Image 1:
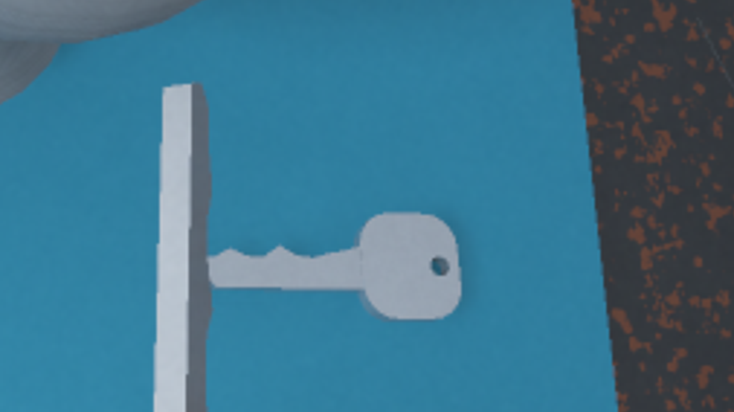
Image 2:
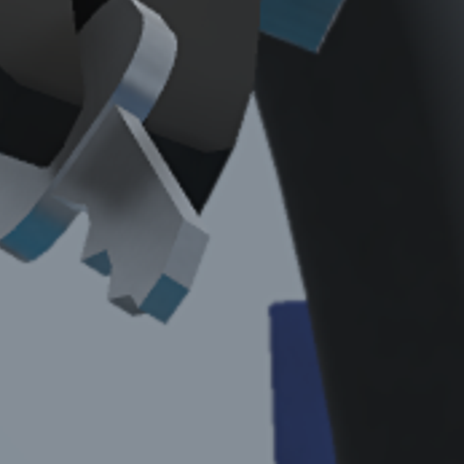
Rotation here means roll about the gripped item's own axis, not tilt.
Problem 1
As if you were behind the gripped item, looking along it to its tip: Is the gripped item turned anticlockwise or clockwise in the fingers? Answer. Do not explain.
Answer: anticlockwise
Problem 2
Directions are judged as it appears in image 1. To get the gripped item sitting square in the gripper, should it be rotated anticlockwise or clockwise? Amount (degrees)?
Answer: 12 degrees clockwise
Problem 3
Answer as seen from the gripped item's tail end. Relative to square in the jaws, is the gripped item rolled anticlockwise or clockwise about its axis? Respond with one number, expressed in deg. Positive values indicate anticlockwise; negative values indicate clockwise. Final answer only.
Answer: +12
